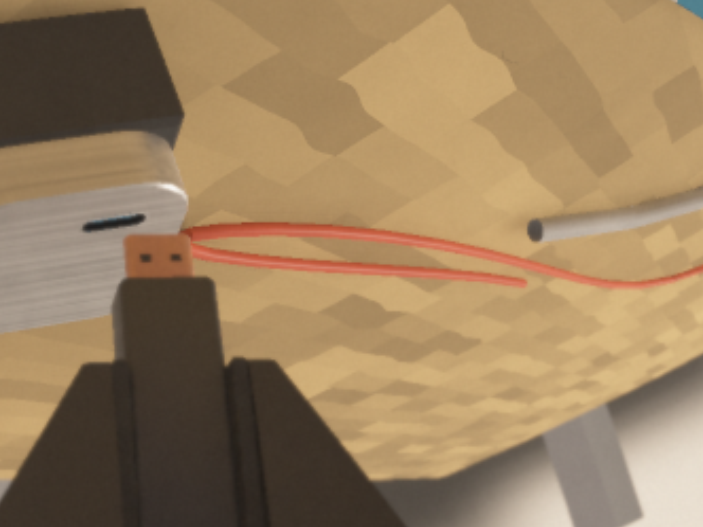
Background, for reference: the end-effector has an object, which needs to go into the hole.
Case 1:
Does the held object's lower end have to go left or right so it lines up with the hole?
Left
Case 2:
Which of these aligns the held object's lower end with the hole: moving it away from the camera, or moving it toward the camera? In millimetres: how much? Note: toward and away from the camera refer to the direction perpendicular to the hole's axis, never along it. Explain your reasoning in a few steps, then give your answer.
Tip at x=156, y=237, hole at x=114, y=222
Gap along the axis ≈ 7.5 mm
Pushed straight in, it lands at x=140, y=185
Its miss has a component of 27.8 px toward the camera
Scale that way ≈ 3.68 px/mm
Offset = 27.8 / 3.68 = 7.6 mm
=> 7.6 mm away
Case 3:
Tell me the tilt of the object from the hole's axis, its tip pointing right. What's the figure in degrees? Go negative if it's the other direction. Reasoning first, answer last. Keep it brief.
Tip at x=156, y=237
30 mm back along its center line: x=178, y=483
If it were straight, that would be at x=224, y=476
The difference has a component of 46.1 px left
At about 9.22 px/mm, that's 46.1 / 9.22 = 5.0 mm
Its back end leans asin(5.0 / 30) = 10° that way, so its tip points right
=> 10
